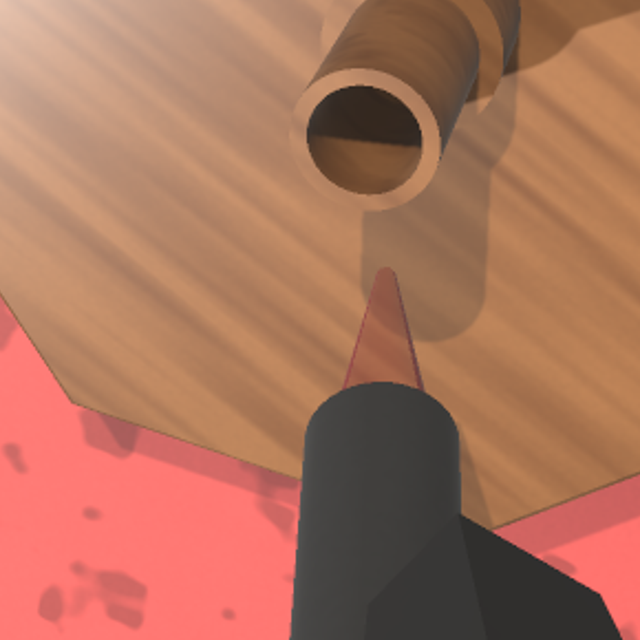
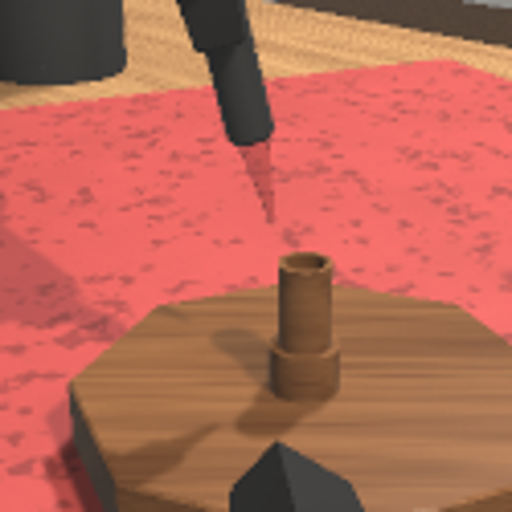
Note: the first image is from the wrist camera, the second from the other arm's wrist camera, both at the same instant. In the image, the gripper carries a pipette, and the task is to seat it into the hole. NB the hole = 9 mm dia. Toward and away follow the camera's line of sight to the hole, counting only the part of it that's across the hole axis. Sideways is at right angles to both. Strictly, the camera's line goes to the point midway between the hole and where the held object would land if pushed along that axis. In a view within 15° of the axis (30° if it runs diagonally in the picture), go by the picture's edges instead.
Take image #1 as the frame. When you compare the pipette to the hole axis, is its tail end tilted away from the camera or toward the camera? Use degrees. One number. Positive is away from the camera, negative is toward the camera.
3
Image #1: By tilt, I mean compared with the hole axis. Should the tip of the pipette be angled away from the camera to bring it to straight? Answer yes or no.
yes
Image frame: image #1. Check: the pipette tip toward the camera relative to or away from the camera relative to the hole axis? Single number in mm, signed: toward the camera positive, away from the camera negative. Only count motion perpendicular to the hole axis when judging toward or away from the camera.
-5.1
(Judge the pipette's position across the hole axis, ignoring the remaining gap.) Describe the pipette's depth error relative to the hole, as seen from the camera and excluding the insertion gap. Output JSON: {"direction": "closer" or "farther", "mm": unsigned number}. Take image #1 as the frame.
{"direction": "farther", "mm": 5.1}
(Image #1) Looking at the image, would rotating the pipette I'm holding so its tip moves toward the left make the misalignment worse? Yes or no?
Yes
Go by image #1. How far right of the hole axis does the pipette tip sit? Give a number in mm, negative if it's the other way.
5.8
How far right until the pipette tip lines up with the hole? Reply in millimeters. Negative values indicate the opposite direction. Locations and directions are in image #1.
-5.8
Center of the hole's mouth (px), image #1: (364, 140)
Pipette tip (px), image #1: (386, 274)
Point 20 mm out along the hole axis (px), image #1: (303, 255)
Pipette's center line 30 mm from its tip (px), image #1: (379, 554)
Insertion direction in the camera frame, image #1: [0.19, -0.38, 0.90]
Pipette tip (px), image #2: (272, 220)
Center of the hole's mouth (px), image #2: (305, 262)
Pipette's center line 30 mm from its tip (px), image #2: (239, 85)
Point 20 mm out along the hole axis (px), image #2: (306, 172)
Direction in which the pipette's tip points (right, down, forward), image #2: [0.24, 0.89, 0.39]
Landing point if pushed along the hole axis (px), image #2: (272, 255)
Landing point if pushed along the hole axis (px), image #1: (406, 227)
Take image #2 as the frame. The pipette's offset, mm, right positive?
-6.9 mm
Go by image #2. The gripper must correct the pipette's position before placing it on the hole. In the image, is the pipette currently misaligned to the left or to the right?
To the left
